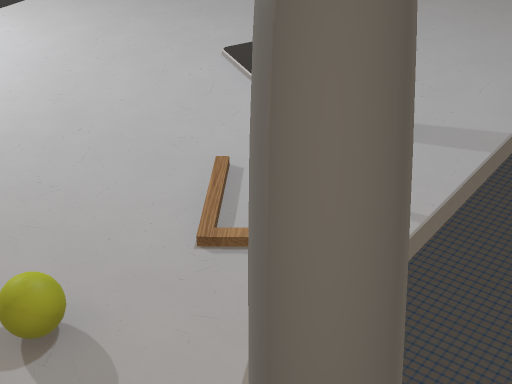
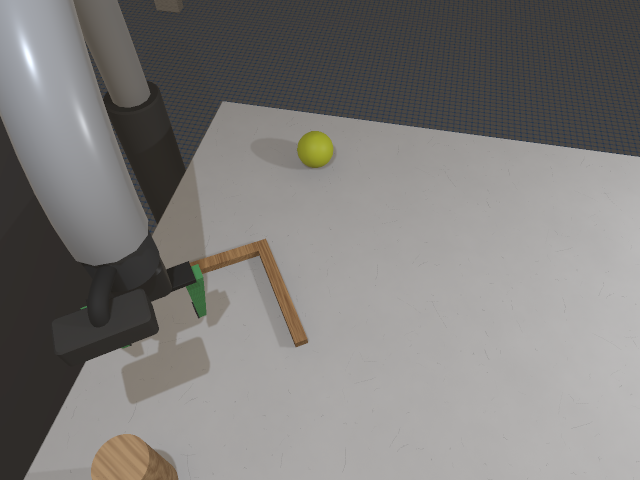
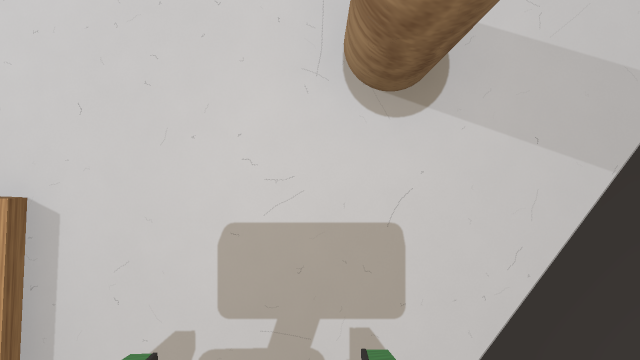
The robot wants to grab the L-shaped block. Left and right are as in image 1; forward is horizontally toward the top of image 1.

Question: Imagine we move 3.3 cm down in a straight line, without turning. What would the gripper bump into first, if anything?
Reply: Nothing
